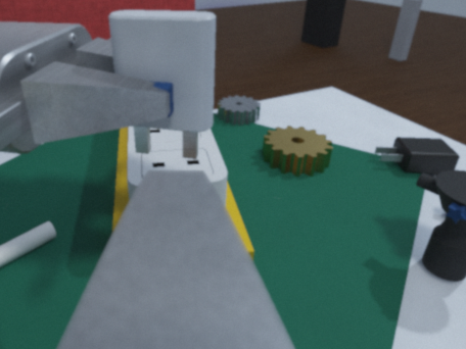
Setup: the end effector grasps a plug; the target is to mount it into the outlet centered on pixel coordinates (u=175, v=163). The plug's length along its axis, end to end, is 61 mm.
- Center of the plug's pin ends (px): (166, 154)
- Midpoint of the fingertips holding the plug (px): (177, 90)
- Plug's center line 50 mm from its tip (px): (162, 43)
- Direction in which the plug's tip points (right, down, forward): [0.02, 0.88, 0.48]
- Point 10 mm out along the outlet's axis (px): (175, 149)
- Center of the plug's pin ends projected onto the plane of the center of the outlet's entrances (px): (169, 222)
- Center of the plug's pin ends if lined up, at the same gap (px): (174, 105)
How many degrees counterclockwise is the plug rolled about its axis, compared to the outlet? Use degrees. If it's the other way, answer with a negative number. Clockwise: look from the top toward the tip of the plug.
-19
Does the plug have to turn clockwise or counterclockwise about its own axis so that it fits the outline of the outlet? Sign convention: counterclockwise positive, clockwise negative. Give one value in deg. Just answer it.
19
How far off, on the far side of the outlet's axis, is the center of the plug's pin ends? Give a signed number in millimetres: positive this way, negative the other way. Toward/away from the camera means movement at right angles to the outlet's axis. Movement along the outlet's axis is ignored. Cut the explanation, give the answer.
-56.3
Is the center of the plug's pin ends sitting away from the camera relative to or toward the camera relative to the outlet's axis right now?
Toward
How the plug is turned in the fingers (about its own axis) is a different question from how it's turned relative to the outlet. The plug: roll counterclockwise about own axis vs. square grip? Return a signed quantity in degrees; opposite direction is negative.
0
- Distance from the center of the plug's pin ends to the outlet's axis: 56.5 mm
